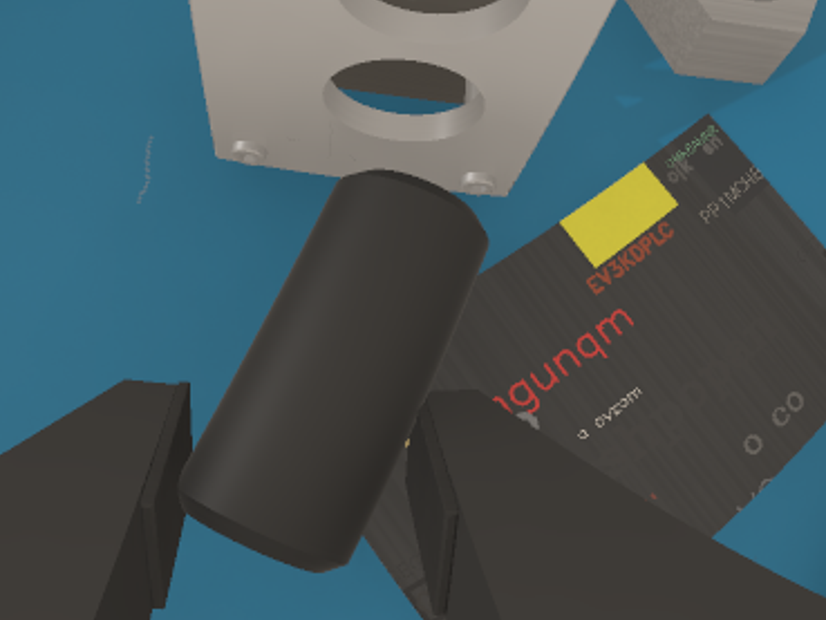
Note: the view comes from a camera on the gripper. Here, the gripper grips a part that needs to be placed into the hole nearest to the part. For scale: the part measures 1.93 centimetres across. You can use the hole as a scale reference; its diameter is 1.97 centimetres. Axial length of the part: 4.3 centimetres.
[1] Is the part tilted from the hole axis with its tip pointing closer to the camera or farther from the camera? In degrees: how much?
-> 0.2° closer

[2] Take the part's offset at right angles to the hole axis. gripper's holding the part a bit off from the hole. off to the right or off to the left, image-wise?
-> to the right

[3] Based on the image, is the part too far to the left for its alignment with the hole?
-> No

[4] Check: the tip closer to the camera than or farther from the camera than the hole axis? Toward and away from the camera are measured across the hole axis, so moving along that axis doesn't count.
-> farther

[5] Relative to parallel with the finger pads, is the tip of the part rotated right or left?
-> right

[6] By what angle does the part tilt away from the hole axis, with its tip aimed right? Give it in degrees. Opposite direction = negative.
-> 17.3

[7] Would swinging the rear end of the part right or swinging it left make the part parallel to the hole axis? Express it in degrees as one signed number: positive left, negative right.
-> -17.3
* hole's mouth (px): [403, 103]
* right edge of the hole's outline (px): [484, 110]
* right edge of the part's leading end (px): [478, 226]
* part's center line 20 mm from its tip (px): [346, 356]
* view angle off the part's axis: 68.3°
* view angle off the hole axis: 60.1°
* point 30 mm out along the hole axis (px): [377, 347]
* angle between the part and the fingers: 57.2°
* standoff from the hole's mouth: 11 mm
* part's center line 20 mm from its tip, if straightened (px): [401, 369]
